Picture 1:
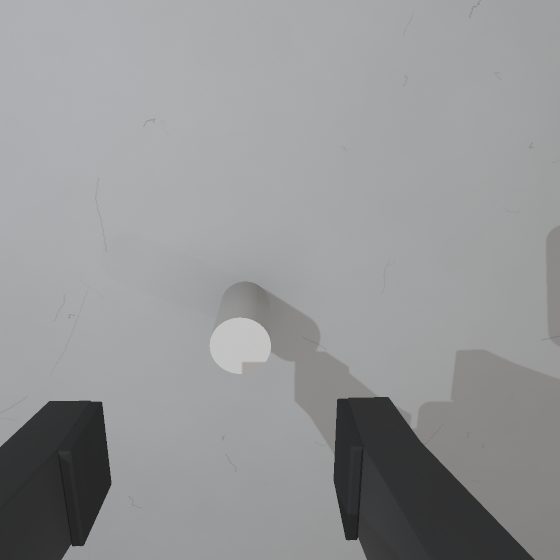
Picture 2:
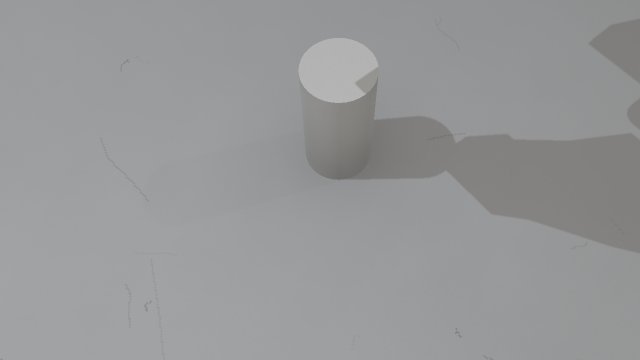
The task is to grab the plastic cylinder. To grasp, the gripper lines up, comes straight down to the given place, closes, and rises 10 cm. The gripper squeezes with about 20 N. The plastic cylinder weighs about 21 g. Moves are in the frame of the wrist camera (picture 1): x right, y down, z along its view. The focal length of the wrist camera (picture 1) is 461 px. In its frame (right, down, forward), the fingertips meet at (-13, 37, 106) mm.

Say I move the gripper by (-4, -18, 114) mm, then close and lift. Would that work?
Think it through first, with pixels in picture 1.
Open fingertips: (189, 320) and (298, 319)
Their height above the table: 12 mm
Way in: clear.
The fingers overlap it by 37 mm from their tips.
Width at the pads: 23 mm
Once gripped, the pads press on it head-on.
Weight: about 21 g
Center of mass: (243, 323), 4 mm horizontally from the middle of where it's gripped
The pads can hold that.
Answer: Yes

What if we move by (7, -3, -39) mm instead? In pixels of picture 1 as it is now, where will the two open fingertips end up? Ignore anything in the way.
(57, 522) and (417, 515)

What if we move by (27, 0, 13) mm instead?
(230, 425) and (431, 423)

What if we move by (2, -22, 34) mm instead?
(156, 331) and (327, 330)

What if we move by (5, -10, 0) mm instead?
(129, 401) and (356, 398)
